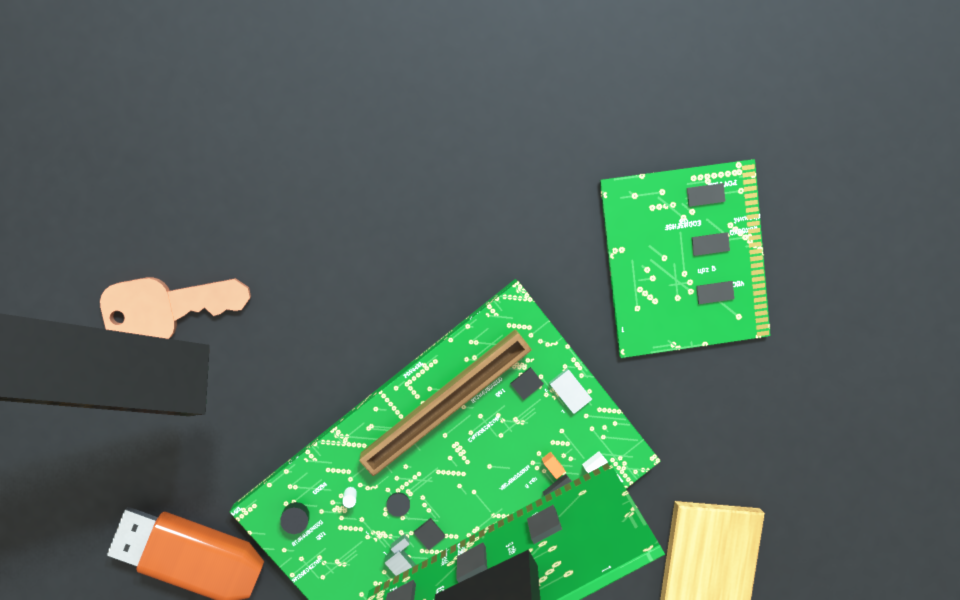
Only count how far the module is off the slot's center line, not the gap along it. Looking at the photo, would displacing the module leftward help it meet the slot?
Yes

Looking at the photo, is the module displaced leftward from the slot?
No

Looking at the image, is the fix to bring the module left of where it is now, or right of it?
The fix is to bring it left.

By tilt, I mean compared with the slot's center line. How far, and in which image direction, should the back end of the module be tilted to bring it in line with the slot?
4° to the right

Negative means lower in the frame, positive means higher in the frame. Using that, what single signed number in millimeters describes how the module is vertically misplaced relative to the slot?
-3.6 mm

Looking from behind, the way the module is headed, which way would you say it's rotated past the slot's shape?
Clockwise.

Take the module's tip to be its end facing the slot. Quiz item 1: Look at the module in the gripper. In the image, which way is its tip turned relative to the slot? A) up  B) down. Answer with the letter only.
B

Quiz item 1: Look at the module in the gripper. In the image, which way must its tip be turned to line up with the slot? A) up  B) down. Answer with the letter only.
A

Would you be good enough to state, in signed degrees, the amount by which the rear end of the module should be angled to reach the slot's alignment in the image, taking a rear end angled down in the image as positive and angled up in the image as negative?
+3°
